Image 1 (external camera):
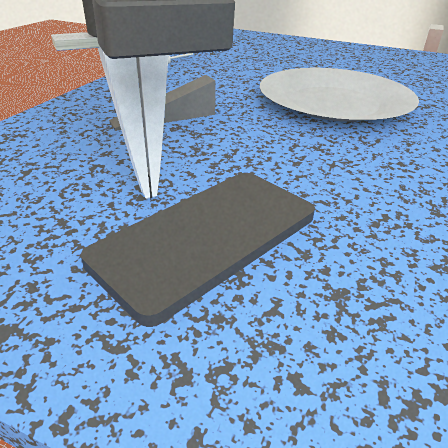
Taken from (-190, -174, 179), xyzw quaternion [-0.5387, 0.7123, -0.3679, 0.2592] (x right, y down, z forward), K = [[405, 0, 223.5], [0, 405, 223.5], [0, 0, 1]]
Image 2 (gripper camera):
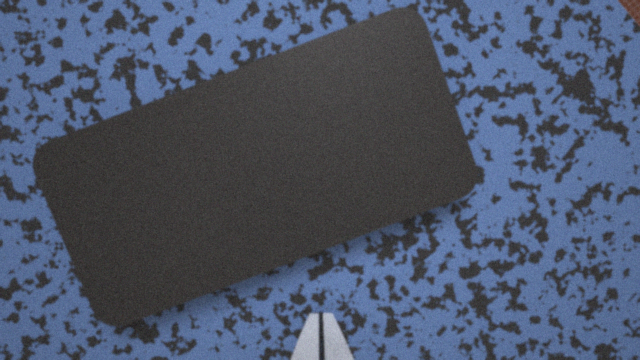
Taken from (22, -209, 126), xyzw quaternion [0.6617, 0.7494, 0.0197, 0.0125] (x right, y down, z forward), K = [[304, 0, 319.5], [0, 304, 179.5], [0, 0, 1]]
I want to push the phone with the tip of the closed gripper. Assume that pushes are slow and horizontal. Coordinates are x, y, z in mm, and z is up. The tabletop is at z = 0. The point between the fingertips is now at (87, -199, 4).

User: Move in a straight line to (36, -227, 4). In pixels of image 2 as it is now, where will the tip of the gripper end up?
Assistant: (268, 194)

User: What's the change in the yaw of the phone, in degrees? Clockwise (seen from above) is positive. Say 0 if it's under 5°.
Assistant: 0
